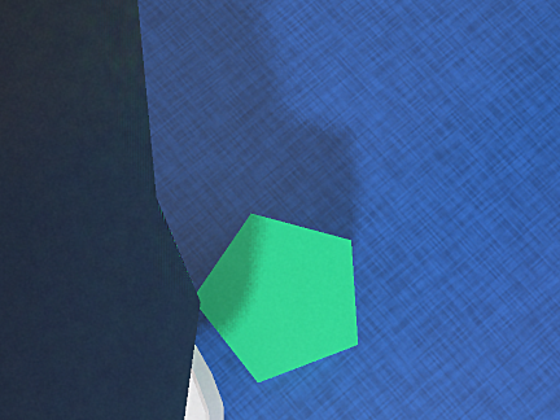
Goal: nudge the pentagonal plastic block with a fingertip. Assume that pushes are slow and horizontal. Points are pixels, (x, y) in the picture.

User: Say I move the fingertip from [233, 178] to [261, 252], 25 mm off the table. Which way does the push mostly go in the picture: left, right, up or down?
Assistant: down

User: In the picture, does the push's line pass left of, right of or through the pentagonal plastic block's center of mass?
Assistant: Through it

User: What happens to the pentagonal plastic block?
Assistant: It slides along with almost no turn.
